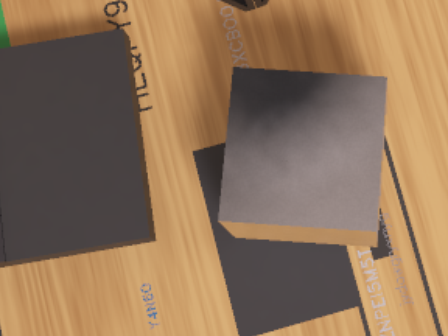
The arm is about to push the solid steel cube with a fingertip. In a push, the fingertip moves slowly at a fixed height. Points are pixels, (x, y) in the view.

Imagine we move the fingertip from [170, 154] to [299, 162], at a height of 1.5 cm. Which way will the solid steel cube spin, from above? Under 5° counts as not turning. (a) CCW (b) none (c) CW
b
